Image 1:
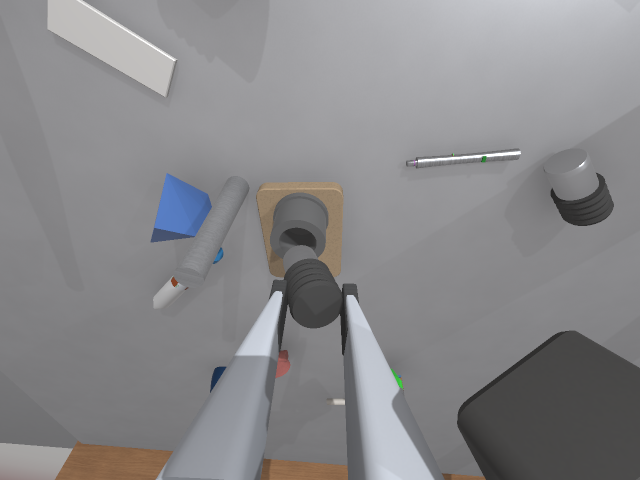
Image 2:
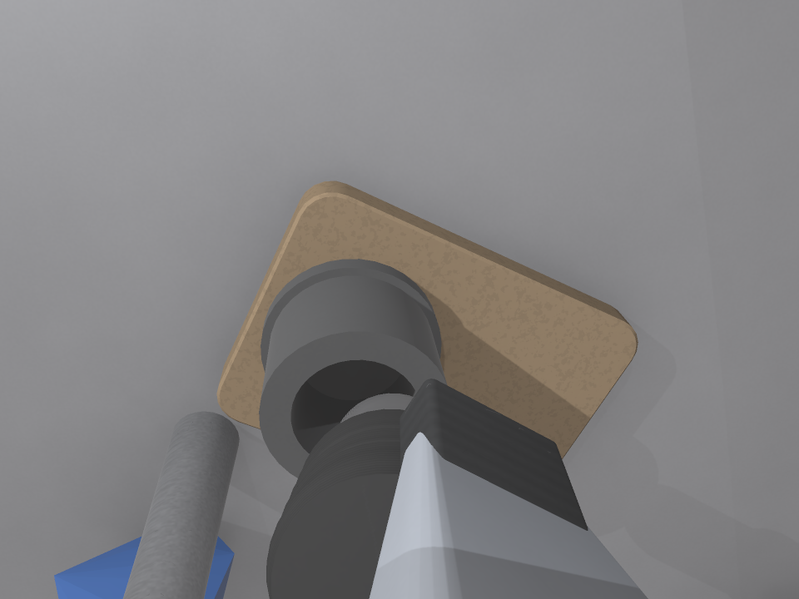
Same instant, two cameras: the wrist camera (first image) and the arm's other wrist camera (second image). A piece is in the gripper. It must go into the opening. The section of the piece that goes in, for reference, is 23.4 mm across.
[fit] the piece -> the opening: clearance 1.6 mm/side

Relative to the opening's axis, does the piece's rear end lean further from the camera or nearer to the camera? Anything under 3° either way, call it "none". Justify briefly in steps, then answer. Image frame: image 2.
Tip at x=392, y=451
30 mm back along its center line: x=390, y=509
If it were straight, that would be at x=409, y=570
The difference has a component of 53.3 px nearer to the camera
At about 4.97 px/mm, that's 53.3 / 4.97 = 10.7 mm
Its rear end leans asin(10.7 / 30) = 21° that way, so its tip points further from the camera
Answer: Nearer
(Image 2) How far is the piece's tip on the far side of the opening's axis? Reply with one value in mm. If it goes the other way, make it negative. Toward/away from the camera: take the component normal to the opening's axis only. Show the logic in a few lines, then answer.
Image 2: tip at x=392, y=451, opening at x=356, y=416
Image 1: tip at x=299, y=259, opening at x=297, y=242
Let g be the gap along the axis, d the offset away from image 2's camera, and s the offset to the right in image 2
s ≈ 6.5 mm
In image 2 it looks 7.2 mm out along the axis: 0.56 g + 0.83 d - 0.03 s = 7.2
In image 1 it looks 2.9 mm across the axis (right is positive): -0.76 d + 0.65 s = 2.9
Solving: g = 10.6 mm, d = 1.7 mm
Answer: 1.7
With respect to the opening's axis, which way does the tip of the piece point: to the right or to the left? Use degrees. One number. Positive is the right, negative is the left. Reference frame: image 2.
4
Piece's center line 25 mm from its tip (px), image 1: x=306, y=278
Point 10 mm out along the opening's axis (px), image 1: x=296, y=252
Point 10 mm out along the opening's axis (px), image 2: x=358, y=446
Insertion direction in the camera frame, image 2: [-0.09, -0.42, 0.90]
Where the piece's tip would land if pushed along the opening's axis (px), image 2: x=388, y=420
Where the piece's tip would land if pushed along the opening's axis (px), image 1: x=300, y=249
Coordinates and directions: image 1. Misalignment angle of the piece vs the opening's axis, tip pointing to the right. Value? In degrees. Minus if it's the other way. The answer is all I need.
-13
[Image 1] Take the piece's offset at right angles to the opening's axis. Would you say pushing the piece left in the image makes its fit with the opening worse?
No
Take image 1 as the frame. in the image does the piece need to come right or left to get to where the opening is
left
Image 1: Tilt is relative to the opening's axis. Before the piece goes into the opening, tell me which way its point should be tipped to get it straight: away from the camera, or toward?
Toward
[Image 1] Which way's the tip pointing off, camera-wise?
Away from the camera.
